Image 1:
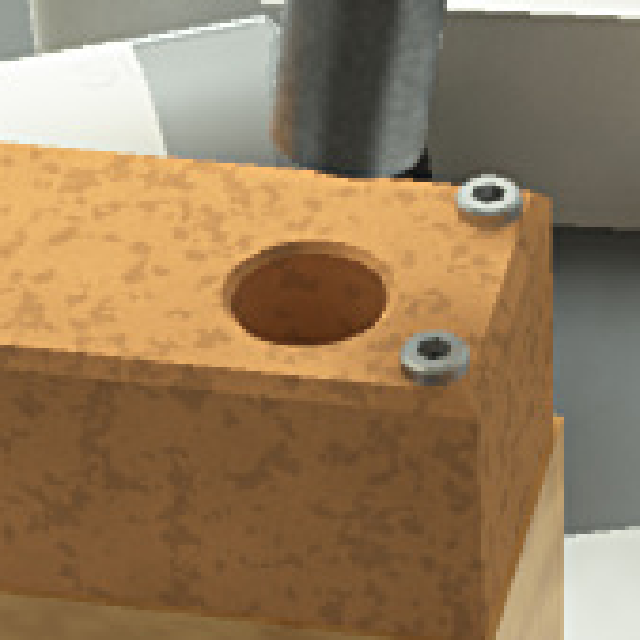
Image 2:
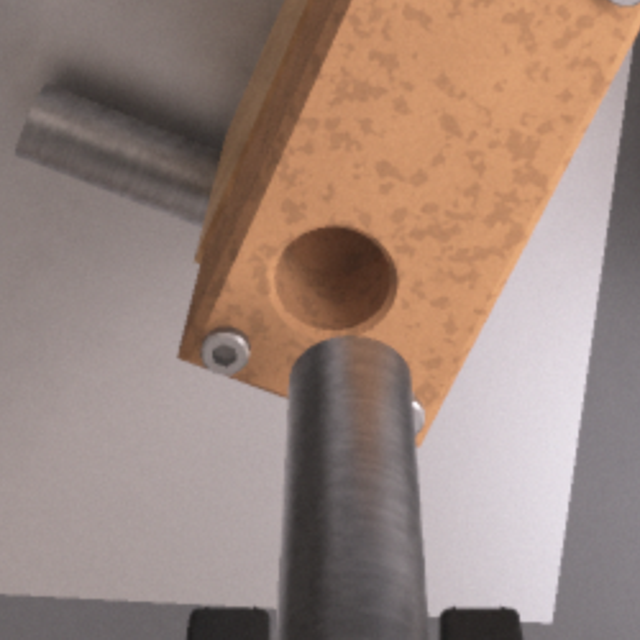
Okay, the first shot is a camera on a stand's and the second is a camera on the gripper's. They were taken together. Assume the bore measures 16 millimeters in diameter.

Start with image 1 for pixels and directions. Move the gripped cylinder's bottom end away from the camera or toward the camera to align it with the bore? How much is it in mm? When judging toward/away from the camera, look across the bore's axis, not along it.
Toward, 3.2 mm
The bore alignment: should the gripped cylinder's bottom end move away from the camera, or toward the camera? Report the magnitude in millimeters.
Toward, 3.2 mm
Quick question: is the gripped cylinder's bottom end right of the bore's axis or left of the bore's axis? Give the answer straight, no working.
Right
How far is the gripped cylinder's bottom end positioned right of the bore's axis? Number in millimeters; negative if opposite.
4.6
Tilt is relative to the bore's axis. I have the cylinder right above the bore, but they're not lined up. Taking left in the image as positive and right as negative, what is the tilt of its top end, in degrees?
-10.6°
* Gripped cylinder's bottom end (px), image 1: x=345, y=136
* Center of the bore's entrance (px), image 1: x=308, y=292
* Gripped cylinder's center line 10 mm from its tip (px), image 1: x=359, y=44
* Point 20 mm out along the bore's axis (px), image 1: x=297, y=120
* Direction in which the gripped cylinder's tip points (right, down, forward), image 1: [-0.14, 0.68, 0.72]
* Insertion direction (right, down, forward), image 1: [0.04, 0.66, 0.75]
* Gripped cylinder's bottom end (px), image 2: x=350, y=382
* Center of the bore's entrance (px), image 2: x=332, y=282
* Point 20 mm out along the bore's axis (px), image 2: x=329, y=366
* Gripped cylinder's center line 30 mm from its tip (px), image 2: x=352, y=595
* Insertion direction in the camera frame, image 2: [0.00, -0.30, 0.96]
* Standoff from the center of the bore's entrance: 15.9 mm
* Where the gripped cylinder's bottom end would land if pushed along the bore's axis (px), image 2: x=350, y=315
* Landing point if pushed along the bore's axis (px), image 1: x=353, y=271
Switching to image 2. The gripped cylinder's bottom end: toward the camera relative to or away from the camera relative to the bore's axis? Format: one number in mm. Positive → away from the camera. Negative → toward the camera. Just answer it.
5.0
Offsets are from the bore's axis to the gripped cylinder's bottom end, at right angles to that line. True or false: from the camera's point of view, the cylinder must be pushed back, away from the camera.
False
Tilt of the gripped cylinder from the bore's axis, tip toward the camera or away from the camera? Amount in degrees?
Toward, 10.7°
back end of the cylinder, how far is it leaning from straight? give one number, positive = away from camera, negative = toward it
+10.7°
